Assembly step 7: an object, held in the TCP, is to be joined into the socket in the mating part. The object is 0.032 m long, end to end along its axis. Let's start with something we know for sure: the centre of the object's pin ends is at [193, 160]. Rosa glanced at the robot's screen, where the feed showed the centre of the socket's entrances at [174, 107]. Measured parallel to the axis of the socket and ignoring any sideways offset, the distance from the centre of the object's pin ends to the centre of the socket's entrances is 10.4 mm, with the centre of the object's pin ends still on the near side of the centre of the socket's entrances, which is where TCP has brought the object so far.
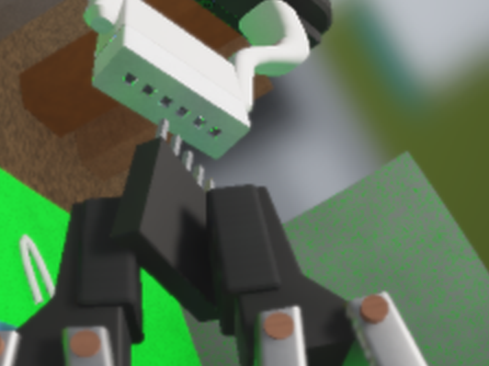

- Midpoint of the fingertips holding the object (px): [171, 218]
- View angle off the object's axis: 45 degrees
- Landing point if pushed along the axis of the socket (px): [189, 131]
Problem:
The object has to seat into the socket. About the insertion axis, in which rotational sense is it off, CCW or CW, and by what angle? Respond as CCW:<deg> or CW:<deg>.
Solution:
CW:20
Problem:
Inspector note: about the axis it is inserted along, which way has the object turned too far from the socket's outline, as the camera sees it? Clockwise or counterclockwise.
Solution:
clockwise
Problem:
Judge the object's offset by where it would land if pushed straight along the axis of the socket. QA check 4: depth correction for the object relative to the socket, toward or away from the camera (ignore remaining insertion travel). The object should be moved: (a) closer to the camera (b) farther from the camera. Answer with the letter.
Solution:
a
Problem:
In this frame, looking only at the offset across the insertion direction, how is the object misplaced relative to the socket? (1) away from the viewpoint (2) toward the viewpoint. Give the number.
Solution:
1
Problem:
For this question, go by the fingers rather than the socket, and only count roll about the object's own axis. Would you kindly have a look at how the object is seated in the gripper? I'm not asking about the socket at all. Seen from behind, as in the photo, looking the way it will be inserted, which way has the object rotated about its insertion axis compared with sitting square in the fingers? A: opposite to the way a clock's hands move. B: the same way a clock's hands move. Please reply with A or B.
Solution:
A
